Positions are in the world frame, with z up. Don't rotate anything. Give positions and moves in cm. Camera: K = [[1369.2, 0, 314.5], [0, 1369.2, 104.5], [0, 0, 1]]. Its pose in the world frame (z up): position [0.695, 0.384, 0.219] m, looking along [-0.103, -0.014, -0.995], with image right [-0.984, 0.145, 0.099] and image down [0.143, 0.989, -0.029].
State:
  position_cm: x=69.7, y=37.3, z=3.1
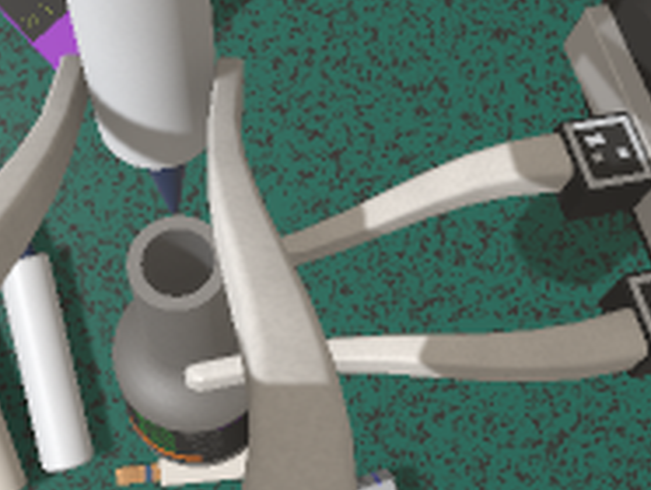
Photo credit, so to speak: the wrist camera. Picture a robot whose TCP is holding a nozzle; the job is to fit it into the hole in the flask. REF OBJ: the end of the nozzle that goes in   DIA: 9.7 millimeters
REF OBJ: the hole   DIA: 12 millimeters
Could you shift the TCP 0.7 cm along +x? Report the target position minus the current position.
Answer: x=0.7, y=0.0, z=0.0

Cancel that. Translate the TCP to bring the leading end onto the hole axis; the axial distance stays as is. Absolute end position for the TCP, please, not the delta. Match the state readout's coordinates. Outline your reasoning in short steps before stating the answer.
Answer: Now at x=69.7, y=37.3, z=3.1
Move by x=0.1, y=0.6, z=0.3
x: 69.7 + 0.1 = 69.8
y: 37.3 + 0.6 = 37.9
z: 3.1 + 0.3 = 3.4
Final answer: x=69.8, y=37.9, z=3.4
